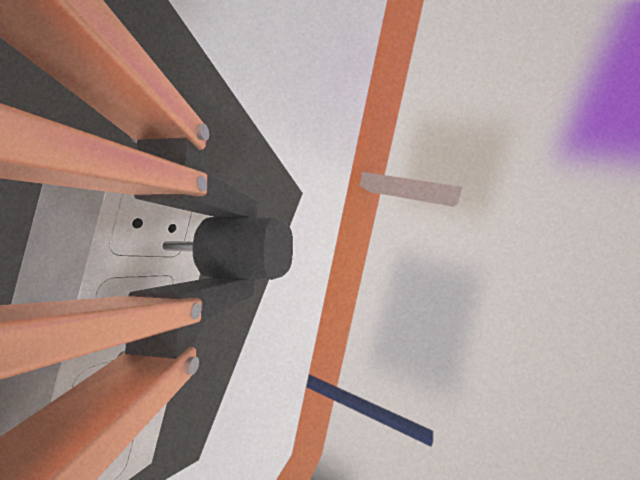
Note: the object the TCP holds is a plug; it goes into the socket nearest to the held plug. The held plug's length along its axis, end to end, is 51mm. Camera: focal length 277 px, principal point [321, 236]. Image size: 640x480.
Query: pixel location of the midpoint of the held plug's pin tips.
[179, 246]
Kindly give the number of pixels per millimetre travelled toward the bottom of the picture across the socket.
2.0
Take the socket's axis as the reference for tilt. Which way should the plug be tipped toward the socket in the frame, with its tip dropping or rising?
rising
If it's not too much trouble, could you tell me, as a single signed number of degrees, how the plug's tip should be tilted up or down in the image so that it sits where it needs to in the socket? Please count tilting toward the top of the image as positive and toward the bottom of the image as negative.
+15°
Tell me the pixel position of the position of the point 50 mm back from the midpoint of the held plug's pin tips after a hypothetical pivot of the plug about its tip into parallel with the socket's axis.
[268, 275]
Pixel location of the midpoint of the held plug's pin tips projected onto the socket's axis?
[183, 234]
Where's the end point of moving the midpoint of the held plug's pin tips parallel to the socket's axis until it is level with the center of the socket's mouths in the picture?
[152, 236]
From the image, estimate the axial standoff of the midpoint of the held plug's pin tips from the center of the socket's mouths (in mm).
19 mm
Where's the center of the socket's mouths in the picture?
[156, 226]
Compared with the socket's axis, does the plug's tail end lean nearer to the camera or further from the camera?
Further
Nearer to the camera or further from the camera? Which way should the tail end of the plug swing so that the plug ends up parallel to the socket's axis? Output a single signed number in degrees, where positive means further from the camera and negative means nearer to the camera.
-9
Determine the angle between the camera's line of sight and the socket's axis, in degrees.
39°
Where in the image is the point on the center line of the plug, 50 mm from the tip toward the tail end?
[282, 248]
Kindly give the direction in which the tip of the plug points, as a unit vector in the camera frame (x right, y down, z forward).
[-0.99, -0.02, 0.16]
